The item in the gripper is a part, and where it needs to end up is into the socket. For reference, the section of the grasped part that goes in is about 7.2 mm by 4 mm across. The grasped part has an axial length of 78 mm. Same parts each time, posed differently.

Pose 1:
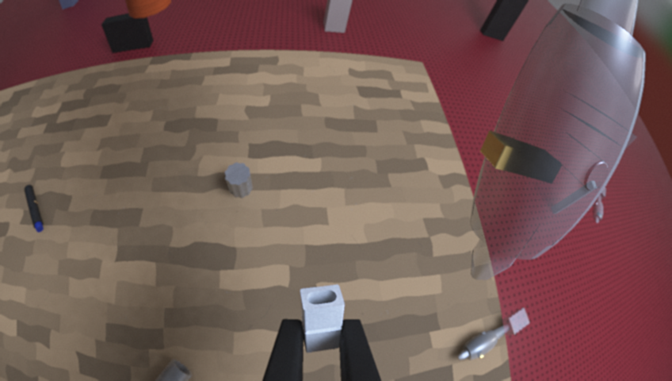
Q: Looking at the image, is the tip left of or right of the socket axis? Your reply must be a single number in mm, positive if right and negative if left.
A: 29
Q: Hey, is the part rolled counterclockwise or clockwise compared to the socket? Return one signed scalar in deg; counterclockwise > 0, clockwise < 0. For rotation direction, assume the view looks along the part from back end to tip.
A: -10
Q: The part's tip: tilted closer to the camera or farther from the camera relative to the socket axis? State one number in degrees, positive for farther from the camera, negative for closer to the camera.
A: 1
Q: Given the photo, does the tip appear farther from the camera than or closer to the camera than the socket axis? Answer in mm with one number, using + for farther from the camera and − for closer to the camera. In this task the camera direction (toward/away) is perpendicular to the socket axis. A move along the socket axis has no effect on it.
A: -12
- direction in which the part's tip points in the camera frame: [-0.21, 0.81, 0.55]

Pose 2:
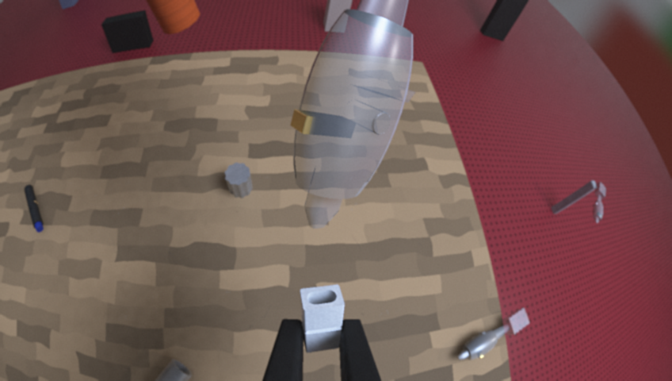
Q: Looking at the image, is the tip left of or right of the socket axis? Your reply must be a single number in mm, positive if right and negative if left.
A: -1
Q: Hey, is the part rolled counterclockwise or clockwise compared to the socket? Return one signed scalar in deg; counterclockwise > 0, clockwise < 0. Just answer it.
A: 24
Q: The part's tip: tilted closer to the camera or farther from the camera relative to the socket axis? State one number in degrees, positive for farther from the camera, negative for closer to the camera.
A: -6
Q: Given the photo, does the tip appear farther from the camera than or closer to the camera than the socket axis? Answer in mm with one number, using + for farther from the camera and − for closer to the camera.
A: -3
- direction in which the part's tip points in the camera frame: [-0.28, 0.88, 0.39]

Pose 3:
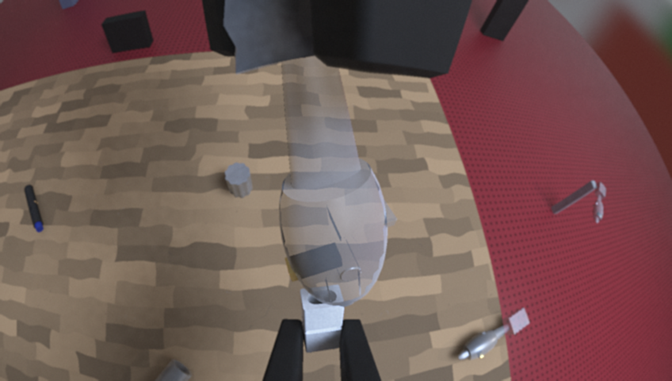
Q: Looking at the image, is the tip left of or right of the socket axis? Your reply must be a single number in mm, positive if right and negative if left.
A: 6
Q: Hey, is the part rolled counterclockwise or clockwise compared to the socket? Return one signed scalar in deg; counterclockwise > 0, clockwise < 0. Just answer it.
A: 6
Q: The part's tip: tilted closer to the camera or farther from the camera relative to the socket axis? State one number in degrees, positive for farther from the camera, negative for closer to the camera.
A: 11
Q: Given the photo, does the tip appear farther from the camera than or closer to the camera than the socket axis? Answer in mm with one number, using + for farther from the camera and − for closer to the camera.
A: -3
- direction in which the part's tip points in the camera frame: [0.10, 0.75, 0.65]

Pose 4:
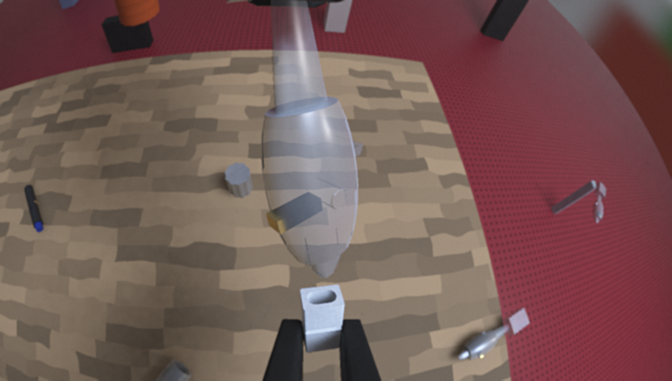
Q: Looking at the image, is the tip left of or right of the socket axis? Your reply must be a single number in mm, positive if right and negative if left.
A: 1
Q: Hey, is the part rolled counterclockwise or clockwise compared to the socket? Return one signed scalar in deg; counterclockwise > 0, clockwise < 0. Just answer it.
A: 30
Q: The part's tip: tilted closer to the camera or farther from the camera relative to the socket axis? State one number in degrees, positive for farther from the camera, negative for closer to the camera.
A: 0
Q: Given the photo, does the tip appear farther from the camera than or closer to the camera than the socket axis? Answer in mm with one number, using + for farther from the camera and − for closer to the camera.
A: -1
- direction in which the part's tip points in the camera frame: [0.09, 0.86, 0.50]

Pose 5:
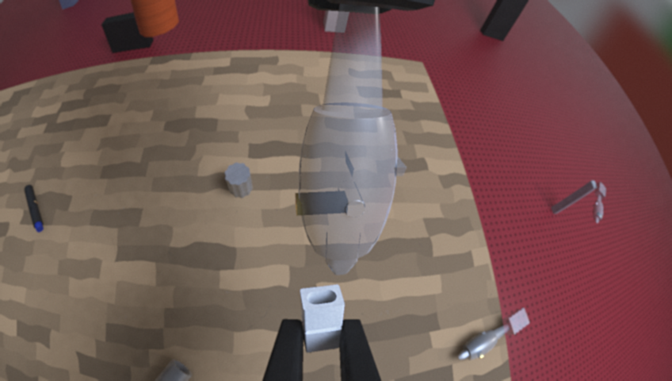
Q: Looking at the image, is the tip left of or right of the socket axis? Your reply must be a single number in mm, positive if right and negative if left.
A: 4
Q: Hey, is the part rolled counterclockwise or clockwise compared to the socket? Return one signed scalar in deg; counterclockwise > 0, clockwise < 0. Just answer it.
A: -3
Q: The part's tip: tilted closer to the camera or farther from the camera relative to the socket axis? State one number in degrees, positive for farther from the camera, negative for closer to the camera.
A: 0
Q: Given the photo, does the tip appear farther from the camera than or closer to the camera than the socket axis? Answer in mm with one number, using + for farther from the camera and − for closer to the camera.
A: 1
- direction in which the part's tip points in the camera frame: [-0.05, 0.86, 0.51]

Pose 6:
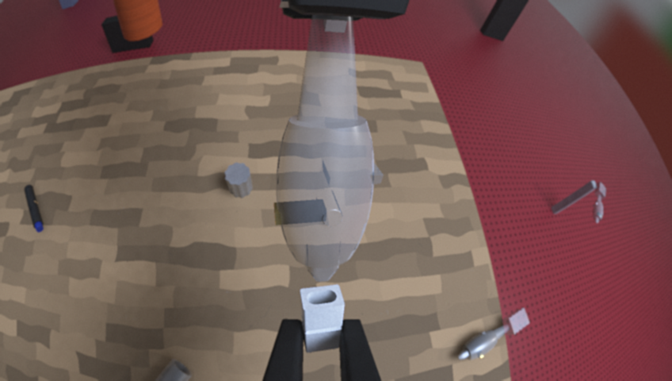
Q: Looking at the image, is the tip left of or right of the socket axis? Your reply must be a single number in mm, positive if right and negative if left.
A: 0
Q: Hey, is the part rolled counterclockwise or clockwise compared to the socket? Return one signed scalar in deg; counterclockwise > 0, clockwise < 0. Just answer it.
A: 0
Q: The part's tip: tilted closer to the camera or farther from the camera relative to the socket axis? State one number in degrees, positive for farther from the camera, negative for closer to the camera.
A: 0
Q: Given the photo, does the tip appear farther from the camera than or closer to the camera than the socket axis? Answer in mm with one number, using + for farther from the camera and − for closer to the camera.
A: 0
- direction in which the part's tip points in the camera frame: [-0.05, 0.86, 0.51]

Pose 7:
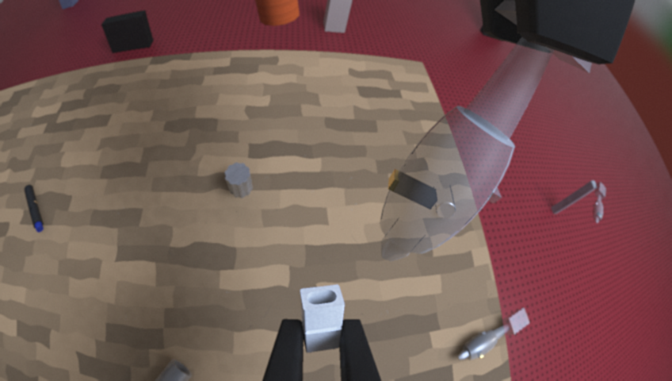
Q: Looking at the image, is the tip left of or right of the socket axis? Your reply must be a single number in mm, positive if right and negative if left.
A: 14
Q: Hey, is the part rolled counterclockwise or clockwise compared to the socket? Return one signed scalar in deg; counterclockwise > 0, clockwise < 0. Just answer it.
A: -22
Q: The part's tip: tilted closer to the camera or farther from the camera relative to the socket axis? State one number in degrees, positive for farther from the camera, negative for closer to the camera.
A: 6
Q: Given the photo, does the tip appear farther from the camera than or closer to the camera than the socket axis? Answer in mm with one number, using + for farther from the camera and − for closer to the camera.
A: 5
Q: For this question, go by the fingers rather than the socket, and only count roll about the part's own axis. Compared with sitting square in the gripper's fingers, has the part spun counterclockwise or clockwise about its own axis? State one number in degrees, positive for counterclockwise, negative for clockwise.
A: 2
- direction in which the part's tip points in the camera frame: [-0.38, 0.72, 0.59]

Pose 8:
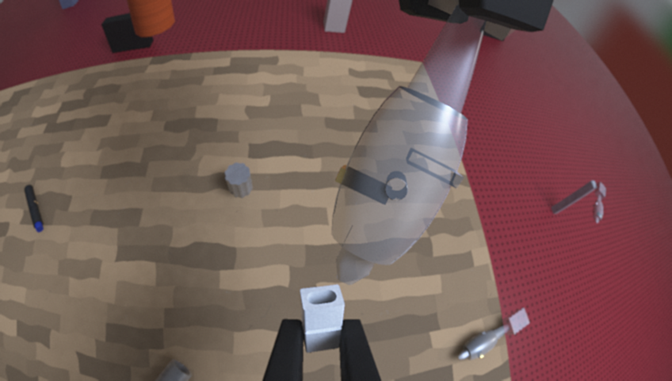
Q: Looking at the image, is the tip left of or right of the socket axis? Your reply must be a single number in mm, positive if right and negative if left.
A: 5
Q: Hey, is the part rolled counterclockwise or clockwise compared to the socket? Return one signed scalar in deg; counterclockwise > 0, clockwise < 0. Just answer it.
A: -28
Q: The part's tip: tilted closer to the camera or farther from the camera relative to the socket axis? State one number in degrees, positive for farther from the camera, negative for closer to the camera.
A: -13
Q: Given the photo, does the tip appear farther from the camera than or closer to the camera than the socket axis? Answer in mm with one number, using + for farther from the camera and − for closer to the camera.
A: -7
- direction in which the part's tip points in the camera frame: [-0.39, 0.87, 0.29]
